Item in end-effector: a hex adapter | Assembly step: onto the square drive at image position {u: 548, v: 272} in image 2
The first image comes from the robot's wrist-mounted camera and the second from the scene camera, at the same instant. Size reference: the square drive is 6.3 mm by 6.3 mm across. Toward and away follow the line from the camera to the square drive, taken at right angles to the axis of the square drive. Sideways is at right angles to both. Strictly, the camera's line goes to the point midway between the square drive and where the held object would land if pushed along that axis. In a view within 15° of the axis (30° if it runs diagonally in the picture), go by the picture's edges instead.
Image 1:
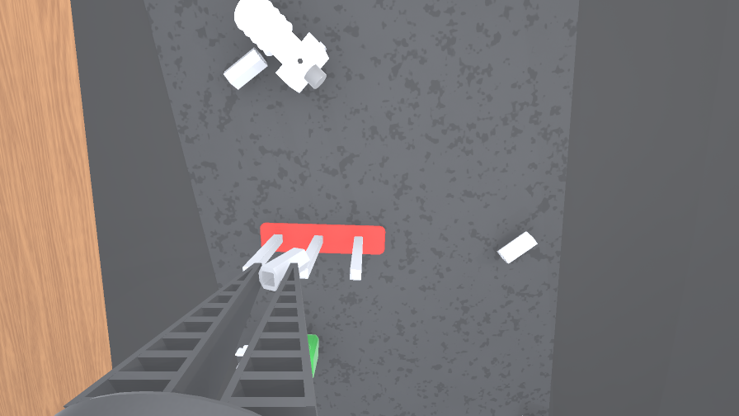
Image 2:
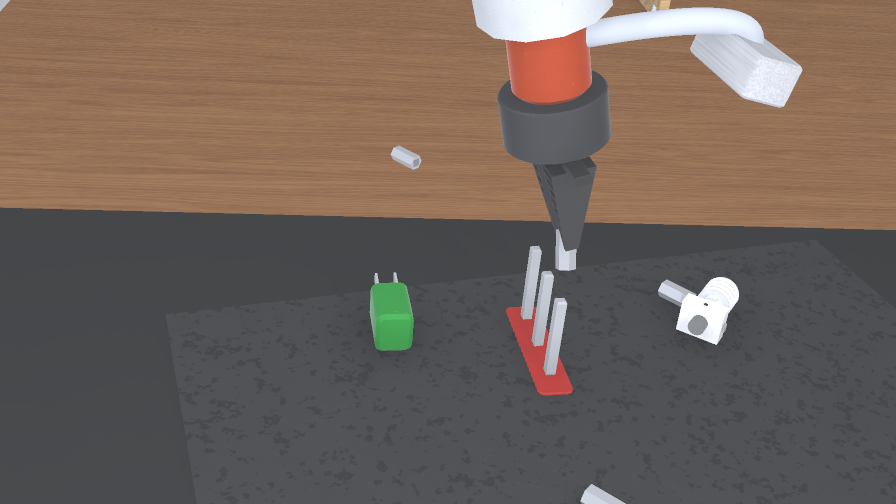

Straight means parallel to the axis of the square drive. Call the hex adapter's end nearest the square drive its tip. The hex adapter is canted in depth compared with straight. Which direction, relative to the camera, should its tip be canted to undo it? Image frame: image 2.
Away from the camera
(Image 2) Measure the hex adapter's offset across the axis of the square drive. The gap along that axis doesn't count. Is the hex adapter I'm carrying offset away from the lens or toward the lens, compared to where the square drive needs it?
It's offset away from the lens.
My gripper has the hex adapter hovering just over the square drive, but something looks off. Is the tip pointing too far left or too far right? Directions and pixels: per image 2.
Too far right.
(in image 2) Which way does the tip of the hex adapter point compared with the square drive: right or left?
Right
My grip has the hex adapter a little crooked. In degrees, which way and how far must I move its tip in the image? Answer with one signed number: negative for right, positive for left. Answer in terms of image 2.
8°
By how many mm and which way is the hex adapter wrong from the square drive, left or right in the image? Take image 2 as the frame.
10.2 mm right
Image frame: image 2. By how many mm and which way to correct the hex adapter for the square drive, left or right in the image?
10.2 mm left
